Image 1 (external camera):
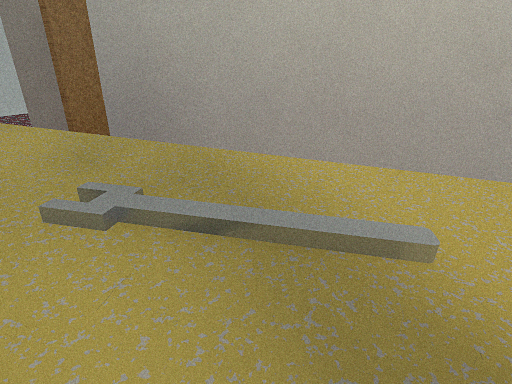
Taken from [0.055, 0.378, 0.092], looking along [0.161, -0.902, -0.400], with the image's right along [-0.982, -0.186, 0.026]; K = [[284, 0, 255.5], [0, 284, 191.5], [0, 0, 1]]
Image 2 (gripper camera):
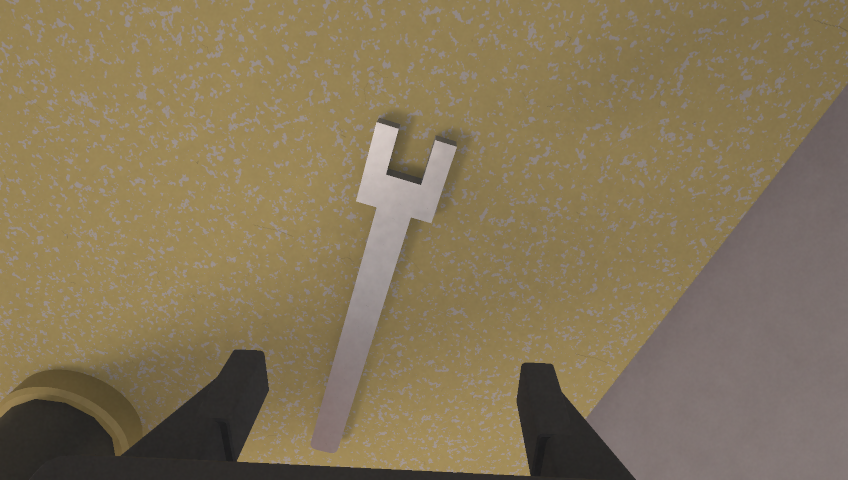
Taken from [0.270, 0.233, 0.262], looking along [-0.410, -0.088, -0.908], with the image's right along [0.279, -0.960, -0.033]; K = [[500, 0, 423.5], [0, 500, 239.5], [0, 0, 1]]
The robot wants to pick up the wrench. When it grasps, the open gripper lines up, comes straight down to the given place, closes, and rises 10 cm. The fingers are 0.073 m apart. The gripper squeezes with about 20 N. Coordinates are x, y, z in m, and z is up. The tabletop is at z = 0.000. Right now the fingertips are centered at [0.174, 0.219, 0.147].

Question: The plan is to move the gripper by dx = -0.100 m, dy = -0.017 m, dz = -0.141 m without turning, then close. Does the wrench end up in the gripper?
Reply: No

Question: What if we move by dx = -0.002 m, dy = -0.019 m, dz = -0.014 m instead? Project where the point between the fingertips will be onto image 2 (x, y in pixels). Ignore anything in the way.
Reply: [451, 367]

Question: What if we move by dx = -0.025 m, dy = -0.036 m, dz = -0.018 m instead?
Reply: [478, 421]

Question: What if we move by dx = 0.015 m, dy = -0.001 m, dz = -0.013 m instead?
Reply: [413, 310]

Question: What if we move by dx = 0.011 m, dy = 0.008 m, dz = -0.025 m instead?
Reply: [385, 292]

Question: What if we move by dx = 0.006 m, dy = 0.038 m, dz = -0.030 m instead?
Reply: [295, 277]

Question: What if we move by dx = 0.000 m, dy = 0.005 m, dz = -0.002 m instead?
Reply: [375, 368]

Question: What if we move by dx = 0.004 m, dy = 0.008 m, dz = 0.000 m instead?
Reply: [368, 358]

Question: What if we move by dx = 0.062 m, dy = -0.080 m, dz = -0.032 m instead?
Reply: [698, 220]
